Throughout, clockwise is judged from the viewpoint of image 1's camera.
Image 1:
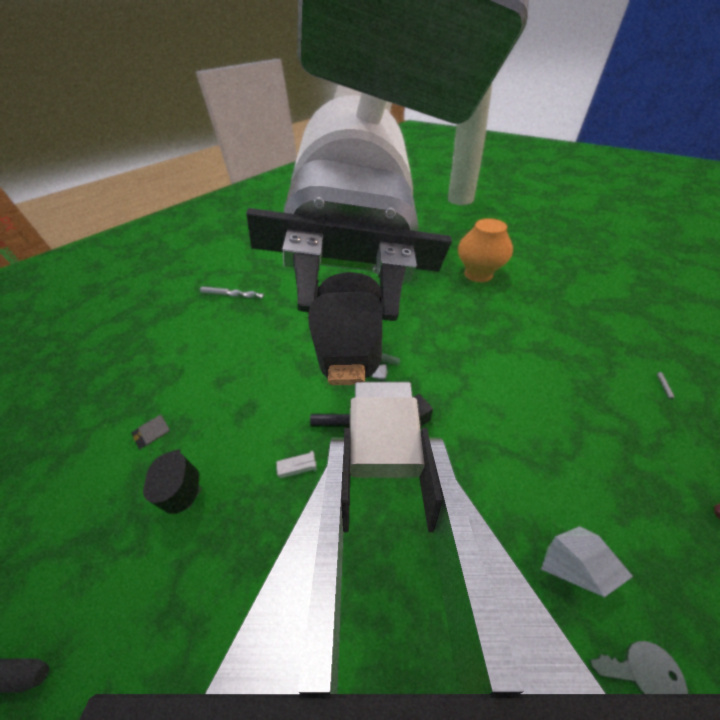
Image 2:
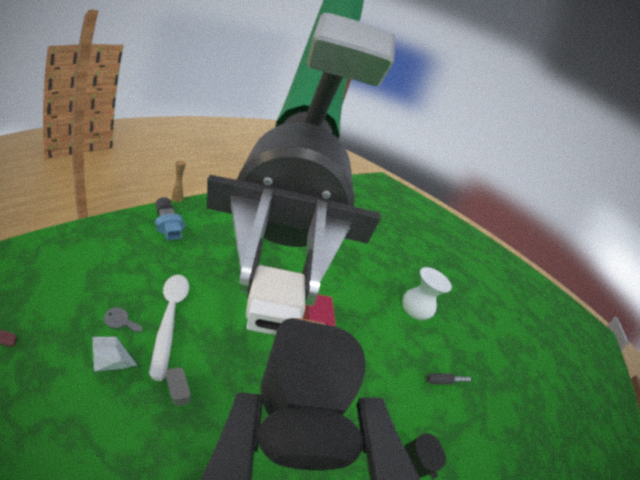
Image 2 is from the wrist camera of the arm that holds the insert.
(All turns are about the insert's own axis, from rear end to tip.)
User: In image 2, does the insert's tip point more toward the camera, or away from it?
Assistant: away

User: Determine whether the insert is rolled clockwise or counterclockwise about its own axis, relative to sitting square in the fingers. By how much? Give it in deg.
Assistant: counterclockwise, 11°
